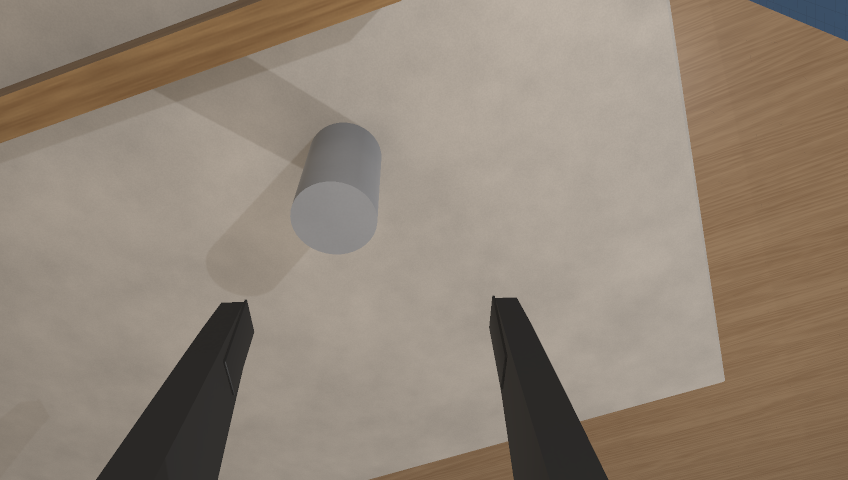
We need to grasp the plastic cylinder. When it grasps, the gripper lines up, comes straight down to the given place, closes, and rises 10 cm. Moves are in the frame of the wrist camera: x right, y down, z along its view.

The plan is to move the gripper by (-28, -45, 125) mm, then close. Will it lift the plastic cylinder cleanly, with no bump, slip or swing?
Yes

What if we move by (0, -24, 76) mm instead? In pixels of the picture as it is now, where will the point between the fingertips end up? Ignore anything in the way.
(388, 233)

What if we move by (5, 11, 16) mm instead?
(392, 341)
